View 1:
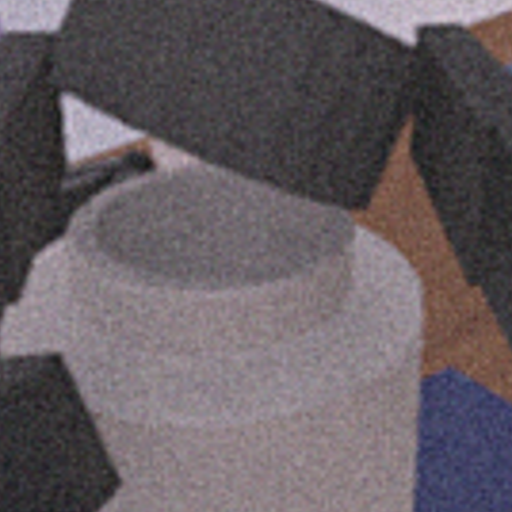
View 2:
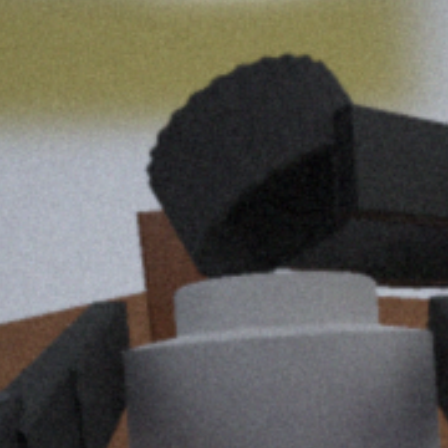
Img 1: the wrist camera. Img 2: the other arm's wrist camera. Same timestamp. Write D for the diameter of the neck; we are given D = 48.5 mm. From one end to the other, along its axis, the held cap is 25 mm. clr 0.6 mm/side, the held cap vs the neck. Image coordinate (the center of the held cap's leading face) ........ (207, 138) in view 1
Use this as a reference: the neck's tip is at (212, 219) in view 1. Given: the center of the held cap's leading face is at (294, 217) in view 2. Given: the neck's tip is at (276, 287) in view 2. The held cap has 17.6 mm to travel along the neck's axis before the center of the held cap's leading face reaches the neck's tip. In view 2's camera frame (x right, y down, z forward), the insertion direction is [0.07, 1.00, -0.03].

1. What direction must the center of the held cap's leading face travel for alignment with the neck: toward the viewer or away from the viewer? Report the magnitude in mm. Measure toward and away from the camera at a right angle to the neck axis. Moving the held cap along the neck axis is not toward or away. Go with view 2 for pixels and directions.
3.5 mm toward
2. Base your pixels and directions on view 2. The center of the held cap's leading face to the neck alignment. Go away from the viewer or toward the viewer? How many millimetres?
3.5 mm toward
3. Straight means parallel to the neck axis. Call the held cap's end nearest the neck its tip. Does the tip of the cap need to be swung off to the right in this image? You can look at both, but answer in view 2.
No.
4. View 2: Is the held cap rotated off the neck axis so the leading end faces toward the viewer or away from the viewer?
Toward
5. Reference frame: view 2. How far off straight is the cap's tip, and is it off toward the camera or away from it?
14°, toward the camera
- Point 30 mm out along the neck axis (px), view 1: (206, 50)
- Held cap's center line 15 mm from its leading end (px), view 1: (245, 51)
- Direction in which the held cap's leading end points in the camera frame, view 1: [-0.40, 0.92, 0.04]
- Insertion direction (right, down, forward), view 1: [-0.01, 0.93, 0.36]
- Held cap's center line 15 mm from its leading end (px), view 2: (265, 171)
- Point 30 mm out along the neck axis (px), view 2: (268, 165)
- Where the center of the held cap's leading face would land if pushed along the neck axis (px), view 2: (299, 287)
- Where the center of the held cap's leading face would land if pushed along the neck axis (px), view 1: (210, 238)
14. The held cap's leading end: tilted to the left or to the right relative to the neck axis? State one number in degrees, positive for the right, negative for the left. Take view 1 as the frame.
-25
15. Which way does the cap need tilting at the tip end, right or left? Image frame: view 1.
Right
